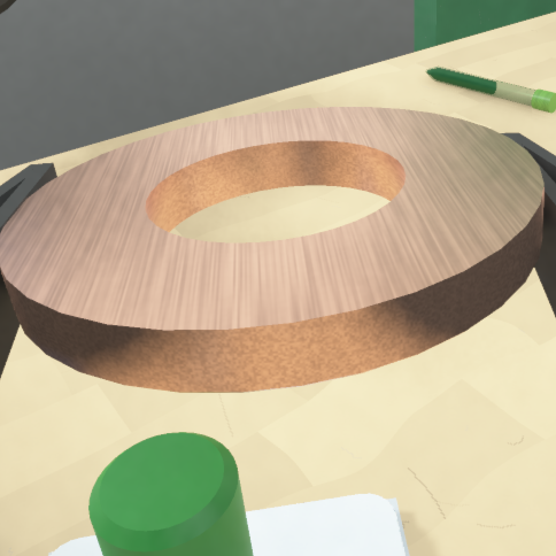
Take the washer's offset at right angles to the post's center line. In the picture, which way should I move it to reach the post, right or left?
left

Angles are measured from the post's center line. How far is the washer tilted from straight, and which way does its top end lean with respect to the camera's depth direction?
6 degrees, top end away from the camera

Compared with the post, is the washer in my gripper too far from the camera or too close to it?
It's too far from the camera.
